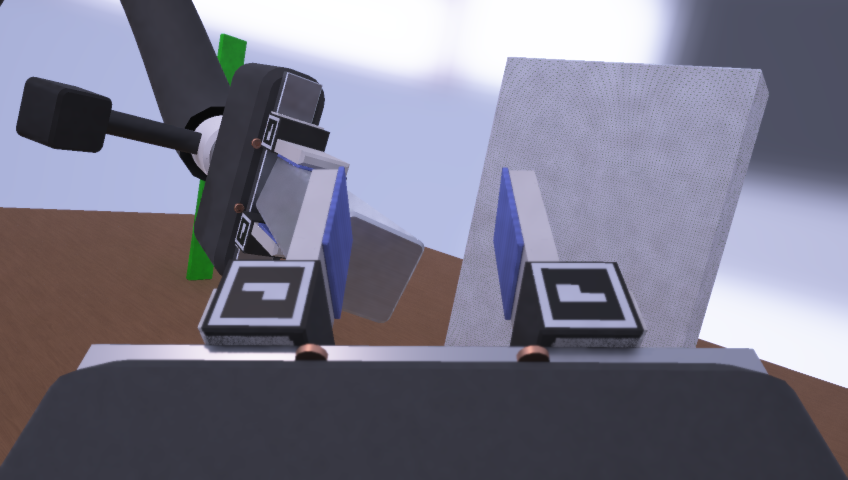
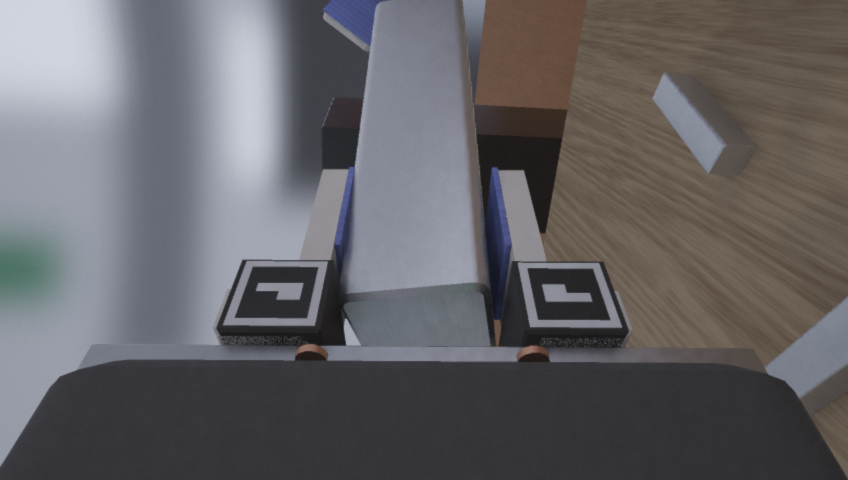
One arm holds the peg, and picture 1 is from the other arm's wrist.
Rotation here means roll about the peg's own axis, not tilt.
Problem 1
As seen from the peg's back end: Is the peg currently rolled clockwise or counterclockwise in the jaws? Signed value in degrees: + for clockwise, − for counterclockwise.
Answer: -10

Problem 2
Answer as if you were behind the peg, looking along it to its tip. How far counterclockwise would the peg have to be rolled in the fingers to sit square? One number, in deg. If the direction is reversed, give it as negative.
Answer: -10
